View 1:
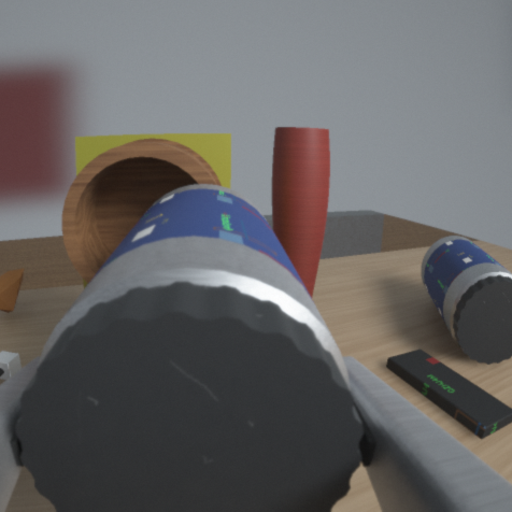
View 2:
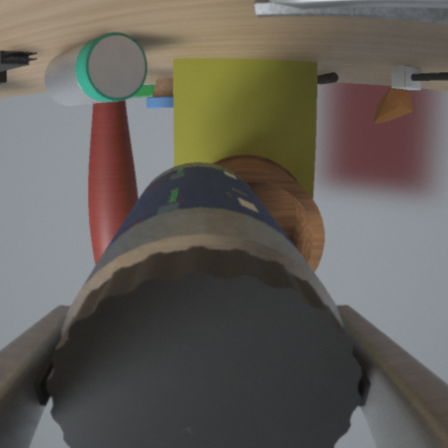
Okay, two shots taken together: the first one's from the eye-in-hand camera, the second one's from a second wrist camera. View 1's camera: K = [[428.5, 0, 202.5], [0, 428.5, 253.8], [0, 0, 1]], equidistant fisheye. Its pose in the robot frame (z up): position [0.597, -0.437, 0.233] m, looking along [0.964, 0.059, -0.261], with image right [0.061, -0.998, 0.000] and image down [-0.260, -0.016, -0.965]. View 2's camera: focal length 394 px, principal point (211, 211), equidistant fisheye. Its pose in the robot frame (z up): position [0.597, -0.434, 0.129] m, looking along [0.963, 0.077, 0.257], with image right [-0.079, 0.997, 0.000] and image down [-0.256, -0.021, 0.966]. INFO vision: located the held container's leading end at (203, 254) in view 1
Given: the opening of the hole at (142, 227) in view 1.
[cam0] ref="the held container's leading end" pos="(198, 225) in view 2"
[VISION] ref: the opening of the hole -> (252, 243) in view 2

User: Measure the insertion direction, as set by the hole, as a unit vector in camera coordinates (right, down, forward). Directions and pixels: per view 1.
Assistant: [-0.01, -0.26, 0.97]

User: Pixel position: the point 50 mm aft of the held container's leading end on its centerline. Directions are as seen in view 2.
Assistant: (199, 263)

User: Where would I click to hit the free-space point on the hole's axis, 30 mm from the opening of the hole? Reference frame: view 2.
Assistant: (259, 267)

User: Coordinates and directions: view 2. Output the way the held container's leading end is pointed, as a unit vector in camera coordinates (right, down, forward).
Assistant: [-0.04, -0.24, 0.97]

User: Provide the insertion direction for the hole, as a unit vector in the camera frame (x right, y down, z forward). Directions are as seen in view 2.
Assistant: [-0.01, -0.26, 0.97]

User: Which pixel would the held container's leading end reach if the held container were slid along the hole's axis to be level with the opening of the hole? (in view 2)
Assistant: (198, 223)

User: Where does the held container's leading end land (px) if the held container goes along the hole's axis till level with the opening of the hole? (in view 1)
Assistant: (203, 251)

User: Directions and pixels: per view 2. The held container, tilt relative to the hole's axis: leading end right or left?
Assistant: left

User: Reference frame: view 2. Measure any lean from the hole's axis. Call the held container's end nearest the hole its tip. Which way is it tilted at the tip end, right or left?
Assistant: left

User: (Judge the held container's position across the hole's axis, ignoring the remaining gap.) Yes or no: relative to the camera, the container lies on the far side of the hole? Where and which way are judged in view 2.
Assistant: No

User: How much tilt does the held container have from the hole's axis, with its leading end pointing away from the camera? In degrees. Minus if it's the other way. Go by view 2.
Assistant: 1

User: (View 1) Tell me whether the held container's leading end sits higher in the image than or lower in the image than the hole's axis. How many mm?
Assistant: lower, 11 mm

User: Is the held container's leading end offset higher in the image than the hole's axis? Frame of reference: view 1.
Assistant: no
